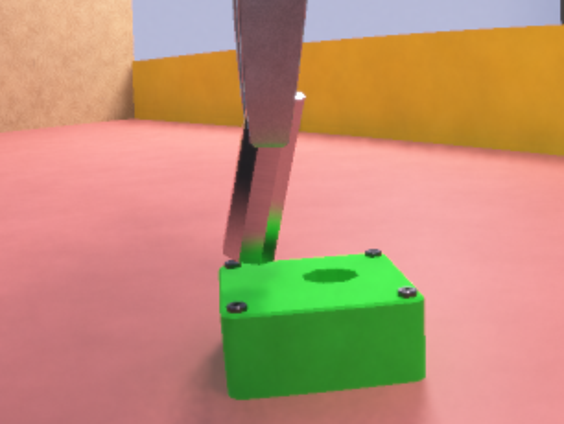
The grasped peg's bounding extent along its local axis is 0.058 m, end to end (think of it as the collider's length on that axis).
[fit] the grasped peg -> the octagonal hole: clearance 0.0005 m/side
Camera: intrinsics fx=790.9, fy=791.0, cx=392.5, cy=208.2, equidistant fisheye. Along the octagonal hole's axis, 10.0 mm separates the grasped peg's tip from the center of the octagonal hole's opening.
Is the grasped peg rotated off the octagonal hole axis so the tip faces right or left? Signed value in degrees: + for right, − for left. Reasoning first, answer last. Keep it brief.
Tip at (248, 253)
30 mm back along its center line: (262, 171)
If it were straight, that would be at (242, 167)
The difference has a component of 20.2 px right
At about 2.95 px/mm, that's 20.2 / 2.95 = 6.8 mm
Its top leans asin(6.8 / 30) = 13° that way, so its tip points left
So: -13
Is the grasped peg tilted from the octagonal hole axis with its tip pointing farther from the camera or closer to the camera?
farther
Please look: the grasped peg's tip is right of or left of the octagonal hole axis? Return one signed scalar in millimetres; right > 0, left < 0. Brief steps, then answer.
Tip at (248, 253), octagonal hole at (330, 275)
Gap along the axis ≈ 10.0 mm
Pushed straight in, it lands at (250, 281)
Its miss has a component of 80.5 px left
Scale that way ≈ 2.84 px/mm
Offset = 80.5 / 2.84 = 28.3 mm
So: -28.3
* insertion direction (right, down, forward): [0.03, 0.98, 0.18]
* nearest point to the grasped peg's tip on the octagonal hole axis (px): (328, 247)
